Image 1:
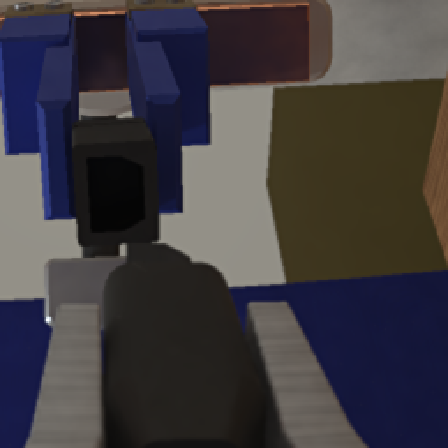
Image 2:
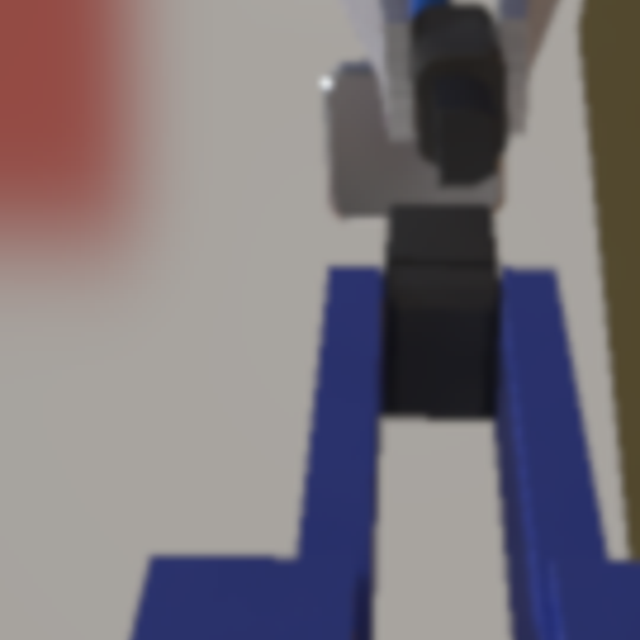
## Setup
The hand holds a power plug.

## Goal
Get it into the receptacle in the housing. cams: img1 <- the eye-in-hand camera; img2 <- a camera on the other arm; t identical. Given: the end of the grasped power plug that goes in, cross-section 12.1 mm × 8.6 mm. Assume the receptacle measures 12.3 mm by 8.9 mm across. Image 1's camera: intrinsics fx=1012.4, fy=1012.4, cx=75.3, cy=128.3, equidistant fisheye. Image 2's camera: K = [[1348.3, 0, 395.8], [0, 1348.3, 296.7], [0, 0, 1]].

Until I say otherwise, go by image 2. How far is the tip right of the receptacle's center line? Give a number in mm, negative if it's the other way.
5
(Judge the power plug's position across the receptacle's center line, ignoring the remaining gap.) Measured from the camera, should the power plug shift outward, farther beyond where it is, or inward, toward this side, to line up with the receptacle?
Outward
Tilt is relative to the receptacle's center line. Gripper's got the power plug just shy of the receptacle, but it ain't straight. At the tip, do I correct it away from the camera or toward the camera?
Toward
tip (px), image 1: [157, 285]
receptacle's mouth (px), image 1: [116, 194]
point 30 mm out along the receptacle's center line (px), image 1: [125, 245]
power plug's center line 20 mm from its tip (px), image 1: [165, 343]
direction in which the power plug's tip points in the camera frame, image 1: [0.03, -0.18, 0.98]
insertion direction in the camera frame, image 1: [0.00, -0.16, 0.99]
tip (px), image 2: [468, 148]
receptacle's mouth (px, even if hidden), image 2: [439, 265]
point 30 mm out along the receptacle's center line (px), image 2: [438, 185]
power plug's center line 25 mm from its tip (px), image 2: [459, 95]
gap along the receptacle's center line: 27 mm
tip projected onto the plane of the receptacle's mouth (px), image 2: [473, 215]
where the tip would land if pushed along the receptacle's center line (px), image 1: [144, 234]
